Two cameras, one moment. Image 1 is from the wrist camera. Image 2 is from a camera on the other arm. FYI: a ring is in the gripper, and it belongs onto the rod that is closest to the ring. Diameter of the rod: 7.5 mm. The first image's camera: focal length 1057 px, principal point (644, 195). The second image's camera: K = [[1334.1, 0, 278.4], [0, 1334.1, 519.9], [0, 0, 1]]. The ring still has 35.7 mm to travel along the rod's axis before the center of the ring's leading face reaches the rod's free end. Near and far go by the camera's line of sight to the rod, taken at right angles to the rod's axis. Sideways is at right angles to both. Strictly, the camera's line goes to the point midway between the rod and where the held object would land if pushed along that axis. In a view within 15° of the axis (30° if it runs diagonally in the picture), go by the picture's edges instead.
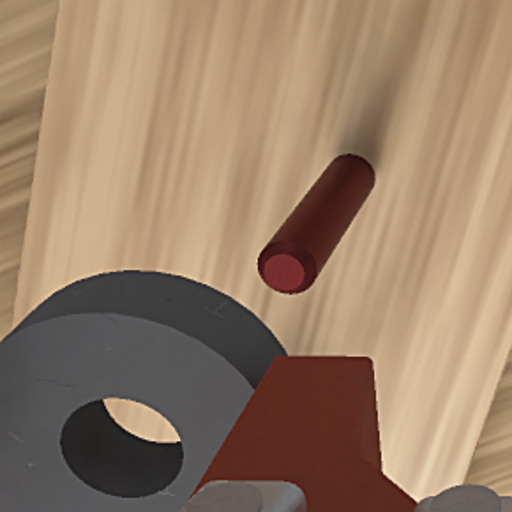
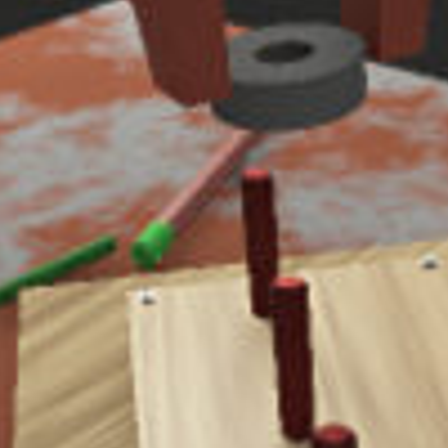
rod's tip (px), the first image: (284, 272)
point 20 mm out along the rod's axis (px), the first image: (227, 353)

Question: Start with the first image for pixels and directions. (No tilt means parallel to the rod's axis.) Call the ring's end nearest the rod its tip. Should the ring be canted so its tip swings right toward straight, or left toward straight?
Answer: Right
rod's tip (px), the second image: (288, 281)
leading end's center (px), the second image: (288, 100)
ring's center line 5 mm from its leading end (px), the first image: (137, 427)
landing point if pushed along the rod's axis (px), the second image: (300, 291)
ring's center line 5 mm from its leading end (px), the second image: (285, 71)

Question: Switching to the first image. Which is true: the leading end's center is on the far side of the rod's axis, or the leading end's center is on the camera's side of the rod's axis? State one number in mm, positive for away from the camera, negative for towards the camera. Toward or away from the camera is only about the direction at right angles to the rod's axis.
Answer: -3.7
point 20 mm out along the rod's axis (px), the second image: (281, 180)
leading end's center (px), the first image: (158, 396)
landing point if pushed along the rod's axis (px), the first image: (279, 238)
